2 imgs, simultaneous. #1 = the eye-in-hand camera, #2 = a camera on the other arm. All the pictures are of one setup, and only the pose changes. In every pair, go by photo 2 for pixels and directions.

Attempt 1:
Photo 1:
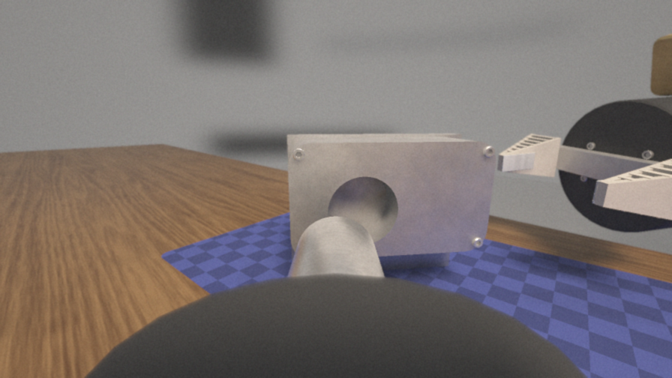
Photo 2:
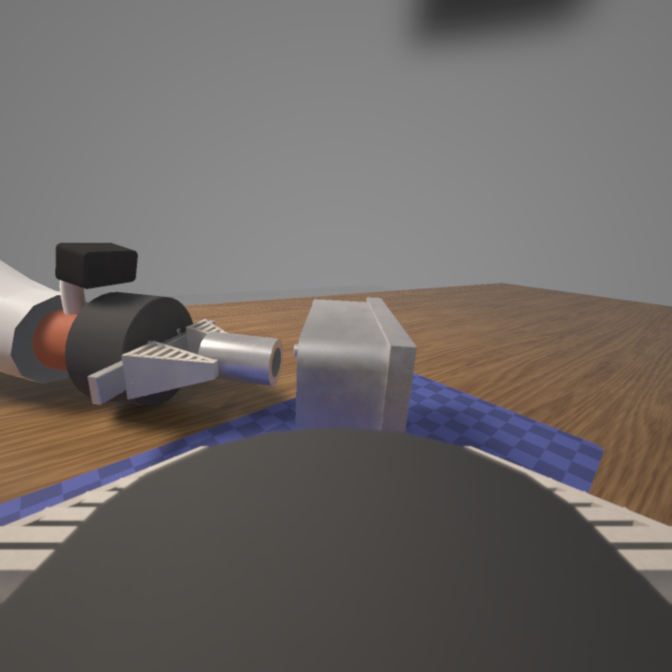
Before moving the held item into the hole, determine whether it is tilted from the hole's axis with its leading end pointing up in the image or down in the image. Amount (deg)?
4° down
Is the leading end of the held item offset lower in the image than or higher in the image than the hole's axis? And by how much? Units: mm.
3.0 mm lower
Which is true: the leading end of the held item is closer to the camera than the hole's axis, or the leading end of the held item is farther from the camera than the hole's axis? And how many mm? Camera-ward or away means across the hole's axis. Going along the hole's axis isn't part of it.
20.6 mm farther
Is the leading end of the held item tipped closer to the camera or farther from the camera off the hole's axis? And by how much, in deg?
6° closer
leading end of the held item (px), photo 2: (276, 362)

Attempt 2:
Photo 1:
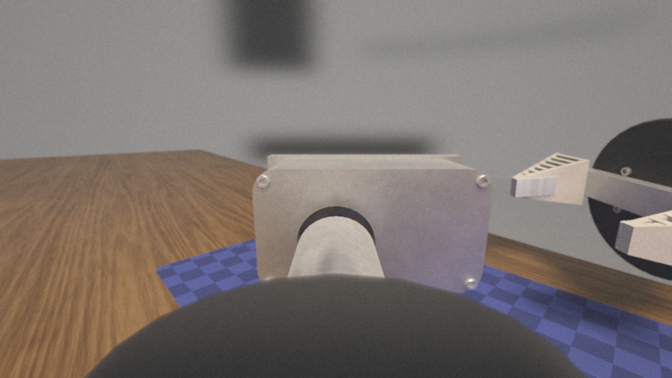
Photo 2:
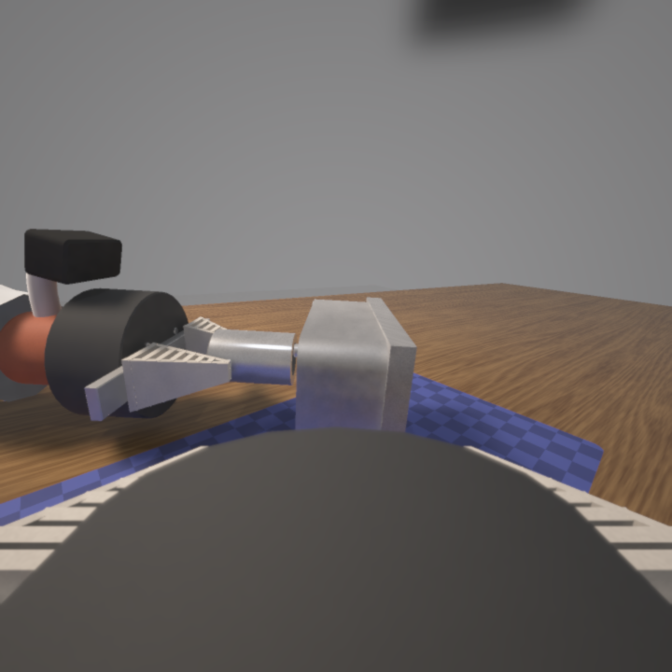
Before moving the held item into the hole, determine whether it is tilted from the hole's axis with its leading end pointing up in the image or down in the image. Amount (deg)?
0°
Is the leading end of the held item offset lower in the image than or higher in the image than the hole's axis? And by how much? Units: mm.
0.0 mm
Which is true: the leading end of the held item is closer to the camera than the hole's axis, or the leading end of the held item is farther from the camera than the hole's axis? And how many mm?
0.0 mm
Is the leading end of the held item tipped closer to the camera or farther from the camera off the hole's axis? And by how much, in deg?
0°
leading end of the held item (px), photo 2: (294, 359)

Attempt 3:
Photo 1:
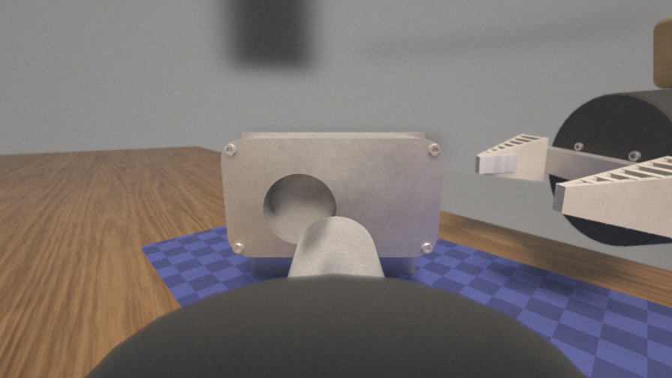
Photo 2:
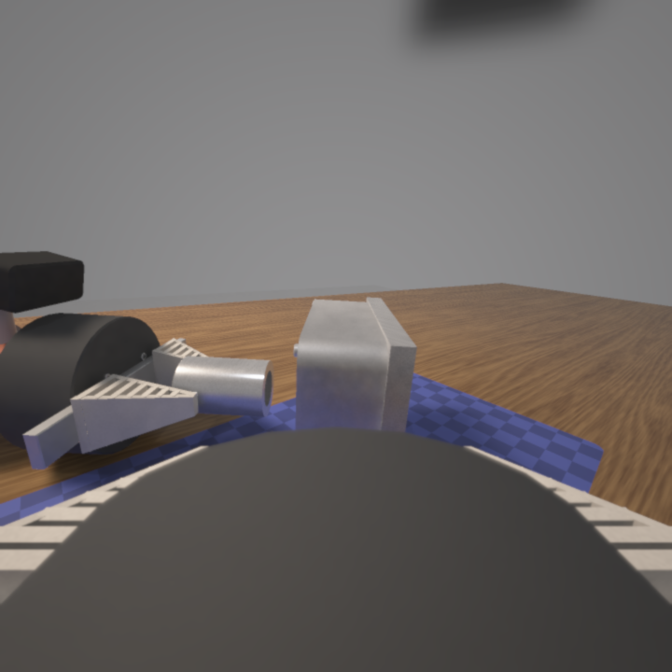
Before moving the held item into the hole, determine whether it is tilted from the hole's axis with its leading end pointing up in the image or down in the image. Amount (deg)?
0°
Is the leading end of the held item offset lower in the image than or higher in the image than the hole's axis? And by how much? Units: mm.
19.7 mm lower
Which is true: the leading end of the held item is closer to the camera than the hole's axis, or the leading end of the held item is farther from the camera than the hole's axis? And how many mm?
11.6 mm closer
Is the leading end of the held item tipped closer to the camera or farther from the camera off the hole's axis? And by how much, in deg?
0°
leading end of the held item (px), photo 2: (268, 388)

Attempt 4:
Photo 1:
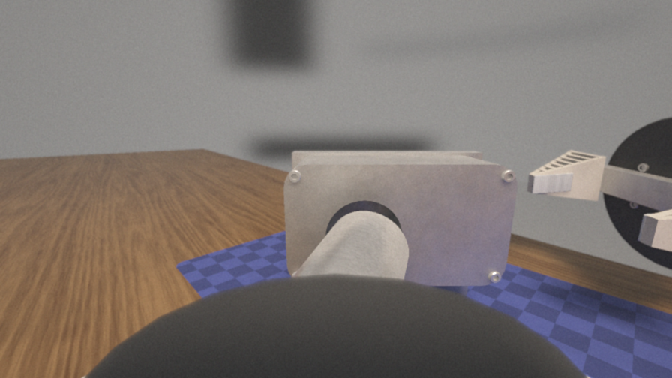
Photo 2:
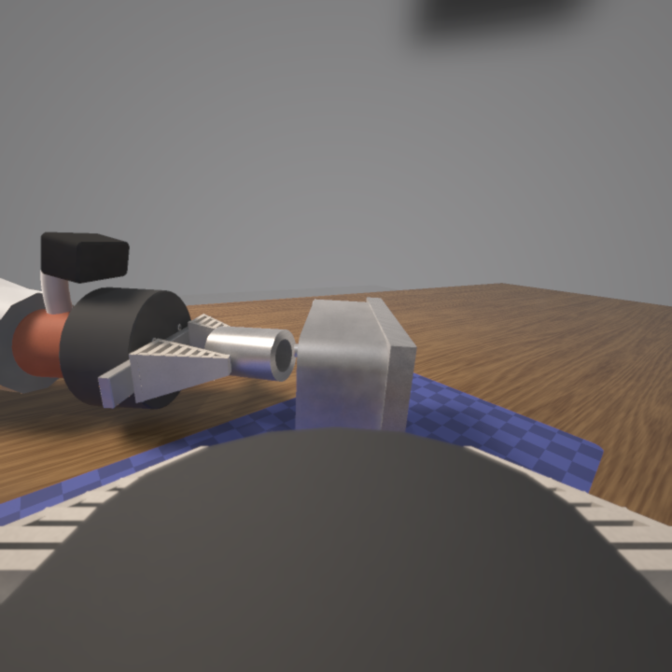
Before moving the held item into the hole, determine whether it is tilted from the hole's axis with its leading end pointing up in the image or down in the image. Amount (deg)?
2° down
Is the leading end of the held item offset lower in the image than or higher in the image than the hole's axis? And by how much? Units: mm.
2.1 mm higher
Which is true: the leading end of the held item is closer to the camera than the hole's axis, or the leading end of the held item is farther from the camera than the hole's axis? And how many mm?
0.7 mm closer
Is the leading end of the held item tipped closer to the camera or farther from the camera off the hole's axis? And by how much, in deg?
20° closer
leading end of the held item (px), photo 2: (284, 355)

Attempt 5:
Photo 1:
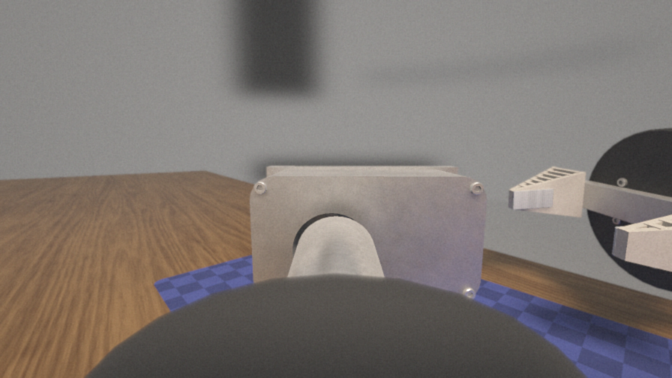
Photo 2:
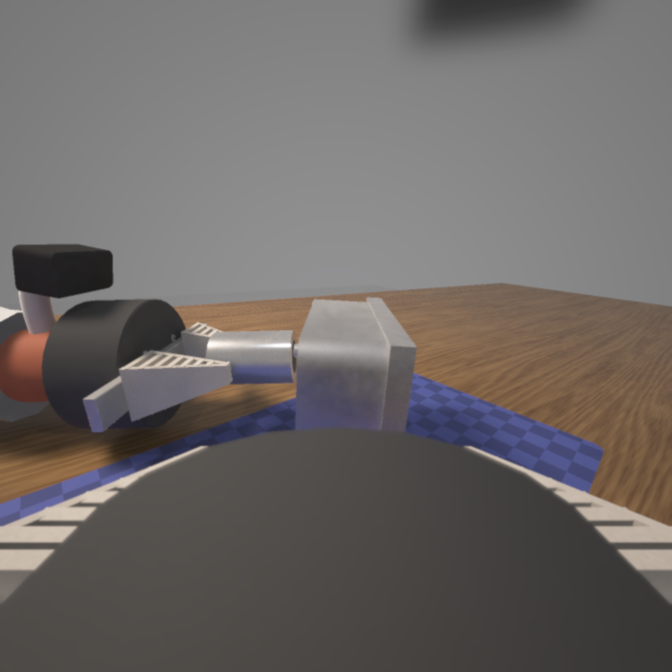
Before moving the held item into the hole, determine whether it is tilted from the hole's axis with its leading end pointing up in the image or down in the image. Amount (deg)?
4° up
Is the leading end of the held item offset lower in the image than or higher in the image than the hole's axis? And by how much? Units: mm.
1.8 mm higher
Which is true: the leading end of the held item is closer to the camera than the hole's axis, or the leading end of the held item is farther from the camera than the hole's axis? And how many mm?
3.1 mm closer
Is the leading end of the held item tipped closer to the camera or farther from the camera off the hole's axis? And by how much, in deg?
1° closer
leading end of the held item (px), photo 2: (294, 356)
